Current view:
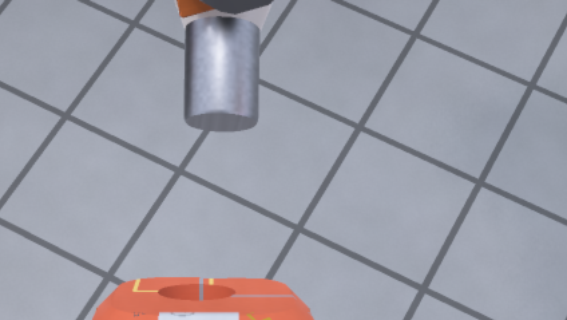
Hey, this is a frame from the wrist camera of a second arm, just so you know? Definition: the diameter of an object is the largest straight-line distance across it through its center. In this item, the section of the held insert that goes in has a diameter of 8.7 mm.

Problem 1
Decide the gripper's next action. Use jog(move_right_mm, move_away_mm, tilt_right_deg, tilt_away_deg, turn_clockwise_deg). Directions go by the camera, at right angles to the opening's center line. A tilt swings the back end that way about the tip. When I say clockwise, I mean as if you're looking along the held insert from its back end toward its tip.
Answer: jog(-2.9, -3.9, -1, -16, 0)
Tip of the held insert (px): [221, 122]
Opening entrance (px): [196, 291]
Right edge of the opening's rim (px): [235, 291]
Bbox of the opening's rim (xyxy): [157, 284, 235, 300]
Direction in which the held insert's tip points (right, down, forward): [-0.02, 1.00, 0.03]
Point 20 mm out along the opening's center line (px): [195, 115]

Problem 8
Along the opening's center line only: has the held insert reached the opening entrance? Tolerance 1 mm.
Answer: No
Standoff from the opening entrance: 19 mm
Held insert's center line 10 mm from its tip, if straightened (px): [221, 30]
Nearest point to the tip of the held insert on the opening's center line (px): [195, 123]
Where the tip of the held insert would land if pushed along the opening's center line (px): [220, 285]
